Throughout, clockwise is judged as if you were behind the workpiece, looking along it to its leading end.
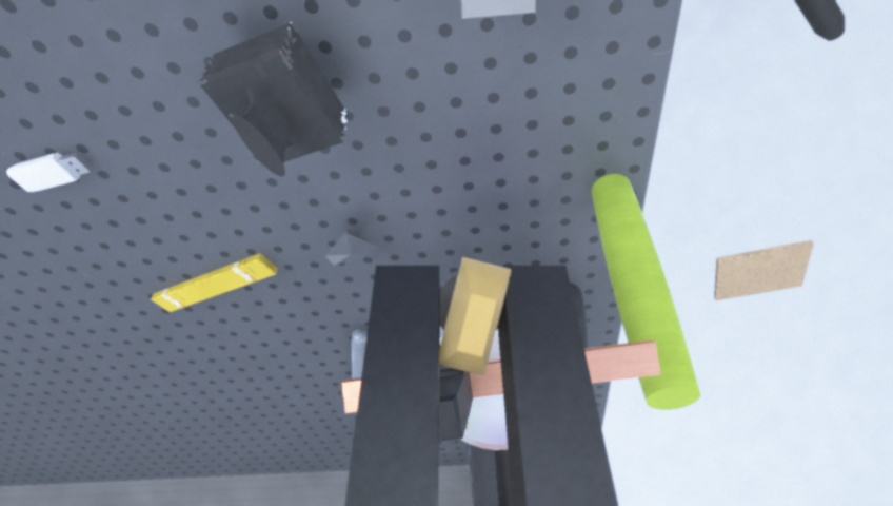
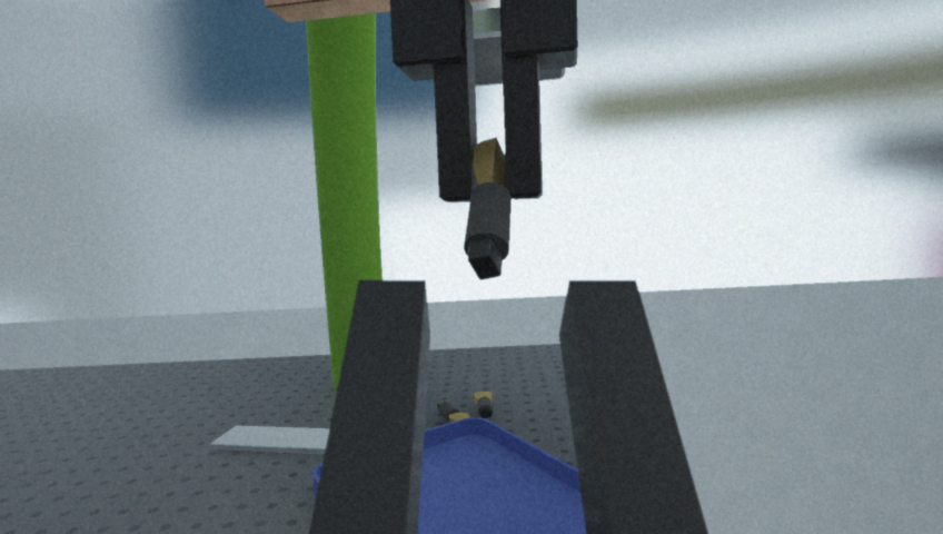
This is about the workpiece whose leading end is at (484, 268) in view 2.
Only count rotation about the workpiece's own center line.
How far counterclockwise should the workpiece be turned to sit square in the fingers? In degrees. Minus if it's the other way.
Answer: 14
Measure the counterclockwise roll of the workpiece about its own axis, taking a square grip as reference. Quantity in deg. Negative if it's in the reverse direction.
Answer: -14
